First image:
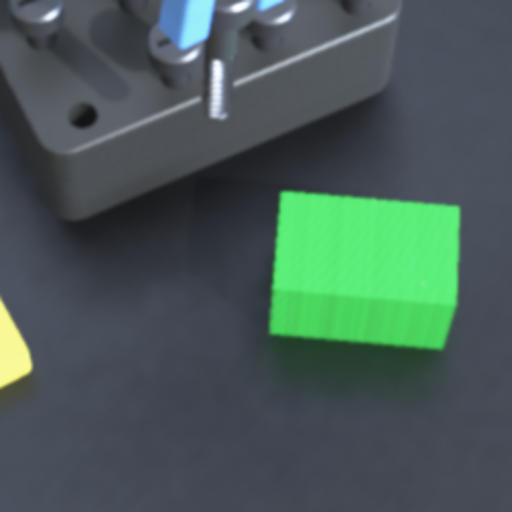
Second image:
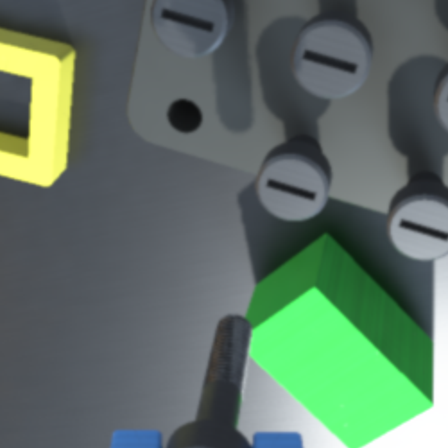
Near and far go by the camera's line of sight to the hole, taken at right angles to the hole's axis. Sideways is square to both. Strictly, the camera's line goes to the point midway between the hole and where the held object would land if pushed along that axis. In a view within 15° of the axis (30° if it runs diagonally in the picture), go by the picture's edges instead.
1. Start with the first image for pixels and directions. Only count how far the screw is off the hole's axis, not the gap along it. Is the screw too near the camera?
Yes

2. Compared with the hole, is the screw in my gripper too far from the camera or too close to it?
It's too close to the camera.

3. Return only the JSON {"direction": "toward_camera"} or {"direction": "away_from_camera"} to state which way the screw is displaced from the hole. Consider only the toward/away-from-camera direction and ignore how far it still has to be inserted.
{"direction": "toward_camera"}

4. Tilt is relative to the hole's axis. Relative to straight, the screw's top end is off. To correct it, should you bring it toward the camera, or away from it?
toward

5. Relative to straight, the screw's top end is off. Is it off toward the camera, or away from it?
away

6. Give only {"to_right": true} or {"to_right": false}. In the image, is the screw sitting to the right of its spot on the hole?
{"to_right": true}

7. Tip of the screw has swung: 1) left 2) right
1

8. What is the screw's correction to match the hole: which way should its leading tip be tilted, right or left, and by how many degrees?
Right, 3 degrees

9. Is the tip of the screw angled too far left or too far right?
Too far left
